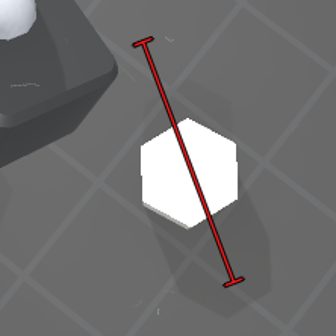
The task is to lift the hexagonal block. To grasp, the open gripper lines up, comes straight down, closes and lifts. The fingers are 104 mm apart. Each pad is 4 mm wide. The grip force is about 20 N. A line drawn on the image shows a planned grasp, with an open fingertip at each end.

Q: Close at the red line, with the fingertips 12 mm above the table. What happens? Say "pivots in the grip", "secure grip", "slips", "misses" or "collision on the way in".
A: secure grip
